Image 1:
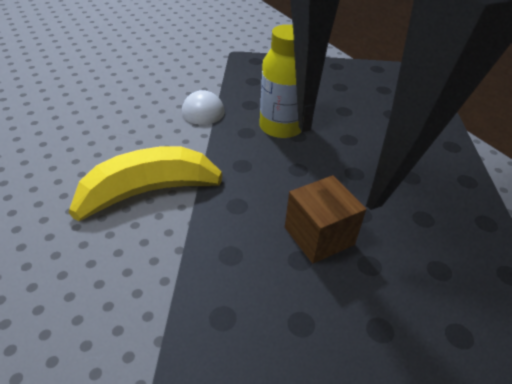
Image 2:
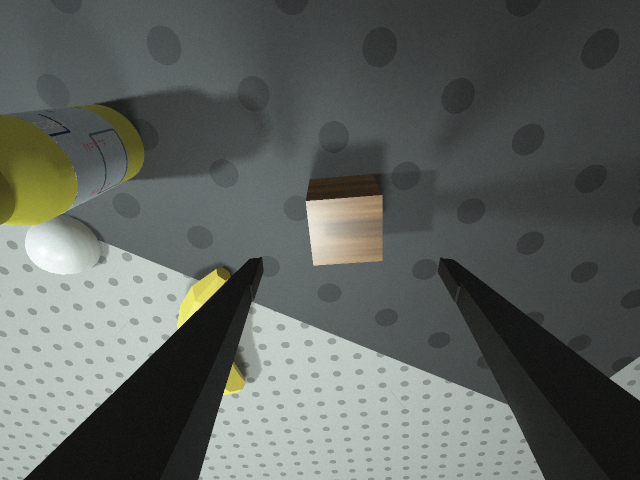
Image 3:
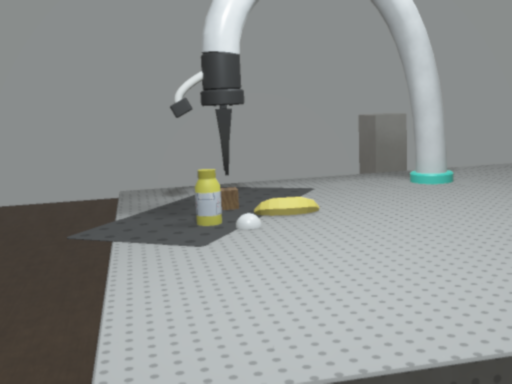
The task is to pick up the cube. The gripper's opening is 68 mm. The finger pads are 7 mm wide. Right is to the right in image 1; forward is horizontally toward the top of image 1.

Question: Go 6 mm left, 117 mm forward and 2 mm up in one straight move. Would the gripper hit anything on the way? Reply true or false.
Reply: true
